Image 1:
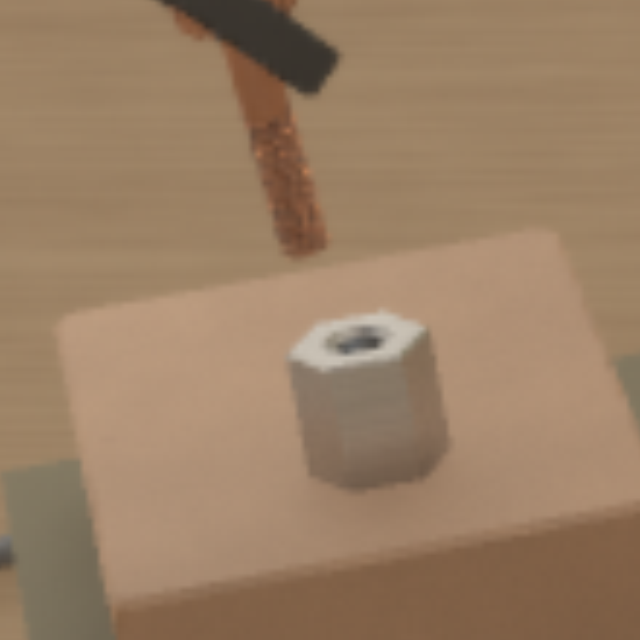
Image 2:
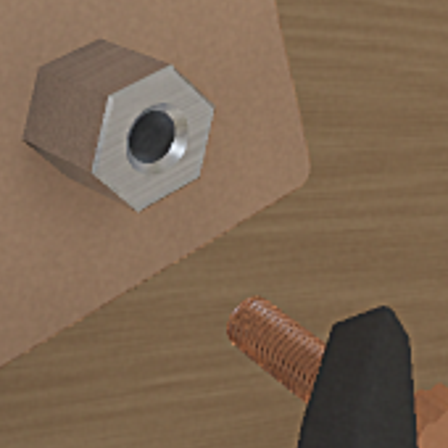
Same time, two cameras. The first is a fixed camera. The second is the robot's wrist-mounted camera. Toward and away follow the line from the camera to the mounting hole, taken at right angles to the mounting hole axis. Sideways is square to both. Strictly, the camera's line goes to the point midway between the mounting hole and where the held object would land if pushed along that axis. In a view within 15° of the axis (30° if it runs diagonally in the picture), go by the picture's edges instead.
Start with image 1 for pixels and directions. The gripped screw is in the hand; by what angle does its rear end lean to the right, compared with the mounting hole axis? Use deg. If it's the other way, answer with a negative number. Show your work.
Leading end at (306, 247)
10 mm back along its center line: (280, 157)
If it were straight, that would be at (288, 153)
The difference has a component of 8.8 px to the left
At about 10.34 px/mm, that's 8.8 / 10.34 = 0.9 mm
Its rear end leans asin(0.9 / 10) = 5° that way, so its leading end points to the right
Final answer: -5

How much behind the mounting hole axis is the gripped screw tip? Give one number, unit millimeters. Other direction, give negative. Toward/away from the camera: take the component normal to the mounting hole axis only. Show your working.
Image 1: leading end at (306, 247), mounting hole at (357, 339)
Image 2: leading end at (248, 320), mounting hole at (157, 139)
Let g be the gap along the axis, d the offset away from image 1's camera, and s the offset to the right in image 1
s ≈ -3.3 mm
In image 1 it looks 9.8 mm out along the axis: 0.93 g + 0.38 d = 9.8
In image 2 it looks 14.6 mm out along the axis: 0.6 g - 0.55 d + 0.59 s = 14.6
Solving: g = 15.8 mm, d = -12.9 mm
Final answer: -12.9

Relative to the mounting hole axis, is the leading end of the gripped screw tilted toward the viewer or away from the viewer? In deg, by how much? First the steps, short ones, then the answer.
If it were straight, the gripped screw would be seen about 69° from end-on
It's seen about 65° from end-on
Its rear end leans 69 - 65 = 4° toward the viewer, so its leading end points away from the viewer
Final answer: 4 degrees away

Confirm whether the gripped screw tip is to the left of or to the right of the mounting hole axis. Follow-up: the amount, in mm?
3.3 mm left
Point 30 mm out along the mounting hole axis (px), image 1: (305, 64)
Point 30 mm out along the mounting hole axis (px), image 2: (352, 222)
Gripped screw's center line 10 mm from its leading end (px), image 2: (309, 368)
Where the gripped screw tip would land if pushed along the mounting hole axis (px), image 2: (154, 269)
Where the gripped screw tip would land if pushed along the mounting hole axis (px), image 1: (334, 392)
